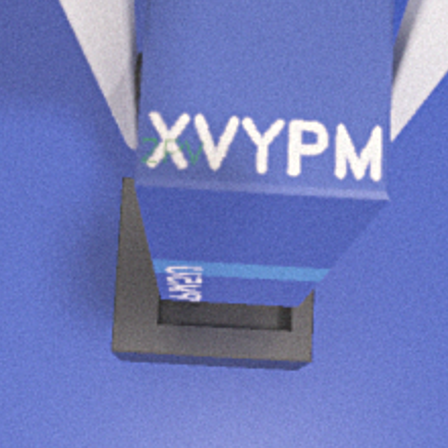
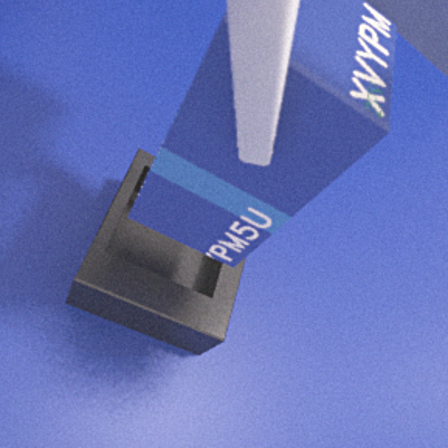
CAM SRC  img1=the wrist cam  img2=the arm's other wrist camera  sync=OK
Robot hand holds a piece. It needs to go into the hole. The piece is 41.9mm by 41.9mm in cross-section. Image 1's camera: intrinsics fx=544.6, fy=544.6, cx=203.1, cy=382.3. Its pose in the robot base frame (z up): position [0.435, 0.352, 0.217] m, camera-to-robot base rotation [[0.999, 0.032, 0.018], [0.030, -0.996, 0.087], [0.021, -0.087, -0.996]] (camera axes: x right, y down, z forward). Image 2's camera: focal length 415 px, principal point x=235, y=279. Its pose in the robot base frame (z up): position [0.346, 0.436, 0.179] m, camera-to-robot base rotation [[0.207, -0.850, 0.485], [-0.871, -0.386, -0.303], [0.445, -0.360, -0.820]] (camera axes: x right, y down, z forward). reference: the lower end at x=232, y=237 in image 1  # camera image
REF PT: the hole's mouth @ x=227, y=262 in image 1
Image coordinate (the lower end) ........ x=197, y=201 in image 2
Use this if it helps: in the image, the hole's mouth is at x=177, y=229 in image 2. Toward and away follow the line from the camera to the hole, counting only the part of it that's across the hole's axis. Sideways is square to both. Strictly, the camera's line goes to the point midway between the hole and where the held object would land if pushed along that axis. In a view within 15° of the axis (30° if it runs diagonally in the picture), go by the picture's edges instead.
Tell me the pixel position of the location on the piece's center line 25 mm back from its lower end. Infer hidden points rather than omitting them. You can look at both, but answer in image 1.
x=239, y=204

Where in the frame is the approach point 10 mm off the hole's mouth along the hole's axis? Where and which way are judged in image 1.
x=229, y=252

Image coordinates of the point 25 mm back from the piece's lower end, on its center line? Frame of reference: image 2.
x=225, y=162

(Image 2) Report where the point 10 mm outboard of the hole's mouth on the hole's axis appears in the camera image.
x=185, y=218

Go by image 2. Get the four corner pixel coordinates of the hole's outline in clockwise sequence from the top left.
x=145, y=164, x=237, y=212, x=212, y=298, x=104, y=251

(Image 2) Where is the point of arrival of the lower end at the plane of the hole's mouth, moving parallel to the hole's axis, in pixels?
x=177, y=229

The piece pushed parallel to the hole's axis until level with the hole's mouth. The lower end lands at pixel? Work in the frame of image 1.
x=227, y=261

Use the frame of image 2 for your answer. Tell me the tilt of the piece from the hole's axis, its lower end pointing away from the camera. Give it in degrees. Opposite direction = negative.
0

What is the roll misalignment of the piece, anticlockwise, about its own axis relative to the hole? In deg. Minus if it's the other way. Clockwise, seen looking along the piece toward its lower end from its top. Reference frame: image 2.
0

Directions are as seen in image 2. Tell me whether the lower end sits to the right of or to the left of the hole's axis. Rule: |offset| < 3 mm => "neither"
neither

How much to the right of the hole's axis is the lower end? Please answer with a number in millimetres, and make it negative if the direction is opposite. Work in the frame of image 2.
0
